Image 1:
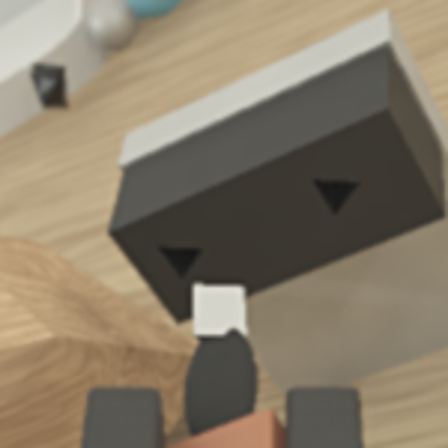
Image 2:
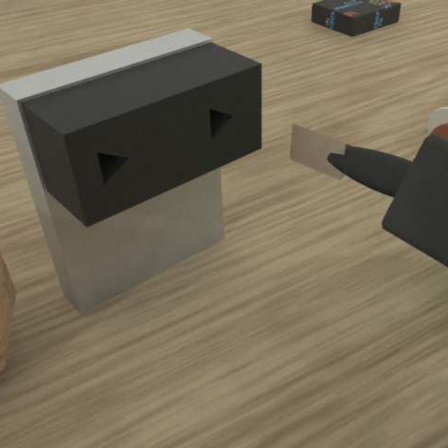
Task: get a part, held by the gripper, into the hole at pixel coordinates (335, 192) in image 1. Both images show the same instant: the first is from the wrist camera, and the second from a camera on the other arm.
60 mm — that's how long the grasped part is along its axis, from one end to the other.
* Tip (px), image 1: x=217, y=297
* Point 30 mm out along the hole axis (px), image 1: x=331, y=298
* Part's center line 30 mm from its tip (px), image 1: x=221, y=427
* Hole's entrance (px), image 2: x=218, y=121
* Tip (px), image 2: x=297, y=138
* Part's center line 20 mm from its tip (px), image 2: x=385, y=172
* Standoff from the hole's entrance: 40.8 mm
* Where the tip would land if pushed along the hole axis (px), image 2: x=177, y=76
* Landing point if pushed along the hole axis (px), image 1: x=238, y=151
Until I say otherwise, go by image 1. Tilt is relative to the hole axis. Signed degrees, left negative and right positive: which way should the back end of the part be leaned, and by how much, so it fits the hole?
-6°
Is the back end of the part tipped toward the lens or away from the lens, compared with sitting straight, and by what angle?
Toward the lens, 4°
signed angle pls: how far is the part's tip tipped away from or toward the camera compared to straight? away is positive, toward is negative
+4°
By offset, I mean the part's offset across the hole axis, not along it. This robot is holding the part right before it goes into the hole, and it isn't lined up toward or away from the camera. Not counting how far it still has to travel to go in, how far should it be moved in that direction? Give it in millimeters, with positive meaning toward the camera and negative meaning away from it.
-6.8 mm
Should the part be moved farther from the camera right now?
Yes
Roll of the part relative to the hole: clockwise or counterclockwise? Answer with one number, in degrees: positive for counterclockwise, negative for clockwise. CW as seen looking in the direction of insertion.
-4
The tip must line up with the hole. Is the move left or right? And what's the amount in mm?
Right, 17.9 mm
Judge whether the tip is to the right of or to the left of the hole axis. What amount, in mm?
Left, 17.9 mm
